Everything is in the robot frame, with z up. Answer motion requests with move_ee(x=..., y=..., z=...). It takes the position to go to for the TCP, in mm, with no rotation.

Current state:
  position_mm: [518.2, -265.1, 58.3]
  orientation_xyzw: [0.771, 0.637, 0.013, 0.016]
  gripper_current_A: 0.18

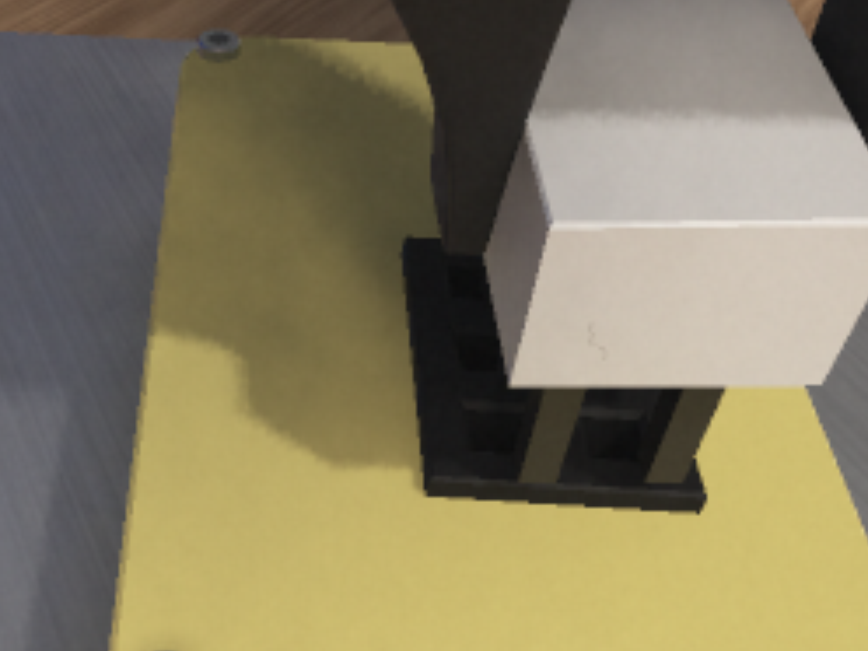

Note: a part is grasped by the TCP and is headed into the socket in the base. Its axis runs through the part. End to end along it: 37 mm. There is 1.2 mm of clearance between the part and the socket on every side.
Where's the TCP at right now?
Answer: [518.2, -265.1, 58.3]
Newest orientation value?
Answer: [0.771, 0.637, 0.013, 0.016]
